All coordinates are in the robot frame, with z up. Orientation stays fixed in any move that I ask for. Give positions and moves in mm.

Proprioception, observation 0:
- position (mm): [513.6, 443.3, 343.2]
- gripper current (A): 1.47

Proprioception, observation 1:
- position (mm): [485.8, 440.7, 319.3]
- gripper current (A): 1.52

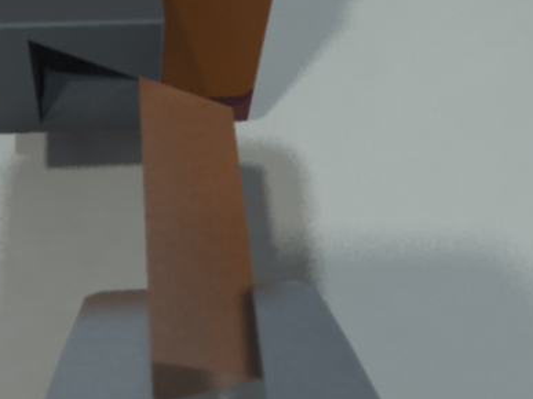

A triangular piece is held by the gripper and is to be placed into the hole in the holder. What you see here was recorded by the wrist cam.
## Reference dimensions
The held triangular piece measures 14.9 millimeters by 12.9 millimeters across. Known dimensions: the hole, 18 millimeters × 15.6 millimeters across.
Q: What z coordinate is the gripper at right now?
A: 319.3 mm
